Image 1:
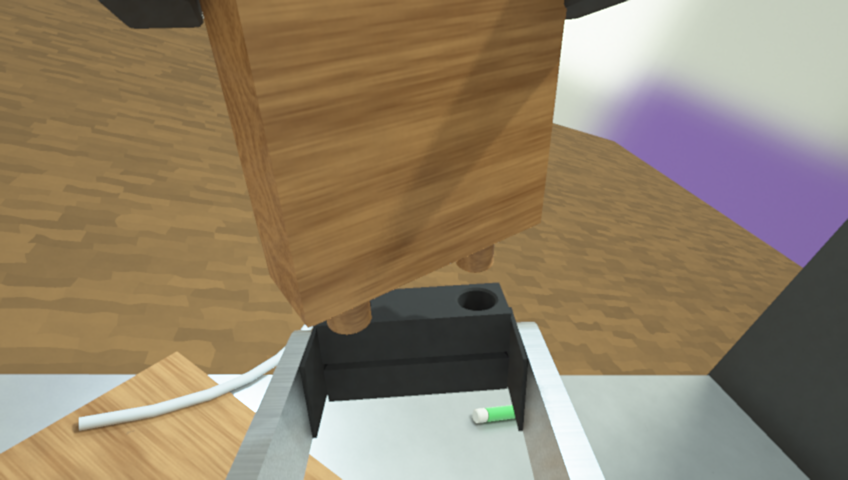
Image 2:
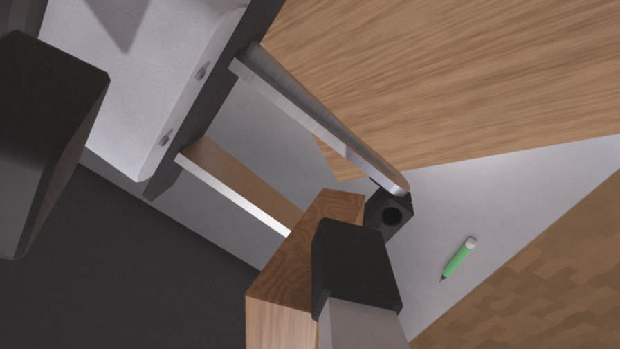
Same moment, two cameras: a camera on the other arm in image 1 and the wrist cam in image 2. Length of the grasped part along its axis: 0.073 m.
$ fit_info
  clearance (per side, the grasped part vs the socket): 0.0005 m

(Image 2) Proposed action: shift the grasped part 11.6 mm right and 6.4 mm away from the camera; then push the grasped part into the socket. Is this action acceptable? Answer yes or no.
No. Tilt the grasped part's back end 6 degrees right and 4 degrees away from the camera, pivoting on its leading end. Turn it 31 degrees clockwise, as seen from its back end. Then make that move, and push it straight in.
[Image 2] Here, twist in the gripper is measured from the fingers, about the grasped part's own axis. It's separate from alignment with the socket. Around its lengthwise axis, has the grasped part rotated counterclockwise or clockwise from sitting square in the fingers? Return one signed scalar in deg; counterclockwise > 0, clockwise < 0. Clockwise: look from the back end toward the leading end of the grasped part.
15
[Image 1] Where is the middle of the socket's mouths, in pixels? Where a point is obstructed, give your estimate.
(413, 302)
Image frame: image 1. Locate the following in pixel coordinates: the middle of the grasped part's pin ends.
(416, 289)
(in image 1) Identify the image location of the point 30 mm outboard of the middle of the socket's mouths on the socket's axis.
(407, 180)
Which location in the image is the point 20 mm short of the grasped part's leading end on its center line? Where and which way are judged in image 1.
(412, 200)
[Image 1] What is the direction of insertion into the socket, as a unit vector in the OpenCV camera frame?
[0.03, 0.90, 0.44]
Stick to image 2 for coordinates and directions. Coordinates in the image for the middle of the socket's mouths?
(370, 238)
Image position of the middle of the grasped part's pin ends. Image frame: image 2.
(343, 237)
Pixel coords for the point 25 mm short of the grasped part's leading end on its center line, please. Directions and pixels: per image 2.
(329, 271)
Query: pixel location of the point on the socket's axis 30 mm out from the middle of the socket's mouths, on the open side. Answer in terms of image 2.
(367, 283)
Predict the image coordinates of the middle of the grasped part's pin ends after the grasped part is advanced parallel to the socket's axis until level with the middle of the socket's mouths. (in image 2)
(346, 223)
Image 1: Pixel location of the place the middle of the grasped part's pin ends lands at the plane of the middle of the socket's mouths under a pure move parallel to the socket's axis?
(418, 337)
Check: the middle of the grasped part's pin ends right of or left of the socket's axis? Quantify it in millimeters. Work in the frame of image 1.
0.8 mm right
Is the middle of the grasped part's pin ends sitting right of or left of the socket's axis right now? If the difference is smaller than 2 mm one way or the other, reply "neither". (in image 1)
neither
